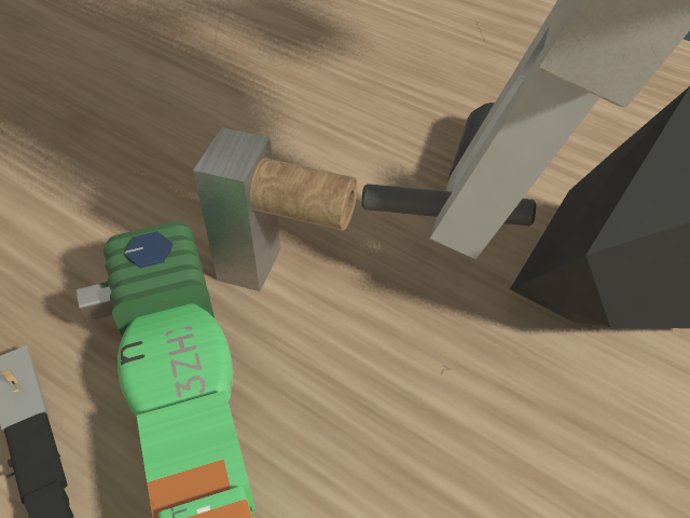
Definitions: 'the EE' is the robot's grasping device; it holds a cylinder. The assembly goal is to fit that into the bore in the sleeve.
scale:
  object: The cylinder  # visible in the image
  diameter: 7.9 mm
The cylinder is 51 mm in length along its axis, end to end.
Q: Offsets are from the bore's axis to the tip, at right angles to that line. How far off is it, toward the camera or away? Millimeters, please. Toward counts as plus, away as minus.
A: -10.5 mm
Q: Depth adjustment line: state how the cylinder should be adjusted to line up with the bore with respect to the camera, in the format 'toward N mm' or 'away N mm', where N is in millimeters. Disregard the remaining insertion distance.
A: toward 10.5 mm
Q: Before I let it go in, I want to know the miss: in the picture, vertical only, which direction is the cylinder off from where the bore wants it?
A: Up
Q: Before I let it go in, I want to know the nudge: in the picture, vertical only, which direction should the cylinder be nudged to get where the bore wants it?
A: Down
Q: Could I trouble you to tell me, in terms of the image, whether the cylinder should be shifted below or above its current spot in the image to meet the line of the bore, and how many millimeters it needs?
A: Below, 3.1 mm
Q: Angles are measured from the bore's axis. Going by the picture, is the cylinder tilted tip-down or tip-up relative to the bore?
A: tip-down
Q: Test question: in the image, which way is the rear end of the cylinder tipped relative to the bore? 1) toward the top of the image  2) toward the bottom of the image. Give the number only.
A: 1
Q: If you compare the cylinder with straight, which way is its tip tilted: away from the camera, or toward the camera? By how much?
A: Toward the camera, 3 degrees
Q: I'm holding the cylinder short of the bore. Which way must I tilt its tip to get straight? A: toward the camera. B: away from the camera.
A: B
